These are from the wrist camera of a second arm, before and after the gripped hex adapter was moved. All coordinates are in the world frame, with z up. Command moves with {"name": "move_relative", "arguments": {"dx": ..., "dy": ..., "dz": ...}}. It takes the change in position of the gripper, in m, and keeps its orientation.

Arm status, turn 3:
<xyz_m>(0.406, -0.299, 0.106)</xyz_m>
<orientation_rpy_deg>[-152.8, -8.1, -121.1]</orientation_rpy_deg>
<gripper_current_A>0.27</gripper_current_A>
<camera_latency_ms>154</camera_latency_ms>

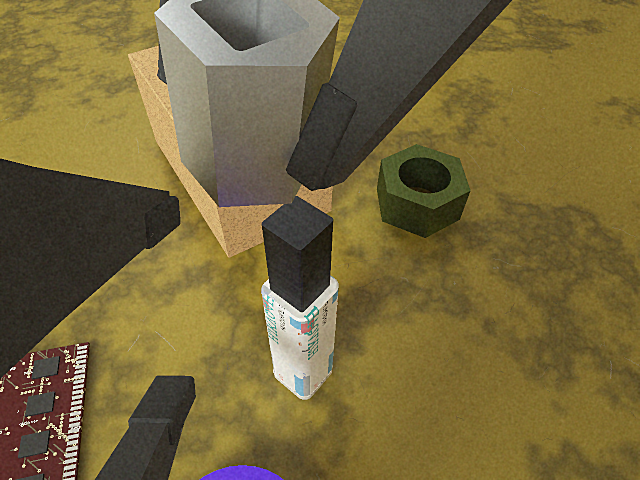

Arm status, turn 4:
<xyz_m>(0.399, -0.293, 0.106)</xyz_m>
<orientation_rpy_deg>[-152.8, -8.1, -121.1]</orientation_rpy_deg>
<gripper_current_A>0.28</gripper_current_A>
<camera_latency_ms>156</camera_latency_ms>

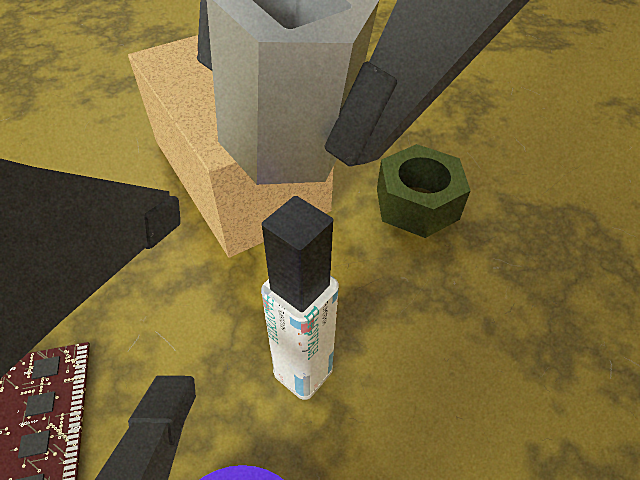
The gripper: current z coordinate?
0.106

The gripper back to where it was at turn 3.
{"name": "move_relative", "arguments": {"dx": 0.007, "dy": -0.006, "dz": 0.000}}

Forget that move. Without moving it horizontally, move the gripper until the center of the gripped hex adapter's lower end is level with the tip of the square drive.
{"name": "move_relative", "arguments": {"dx": 0.000, "dy": 0.000, "dz": -0.021}}
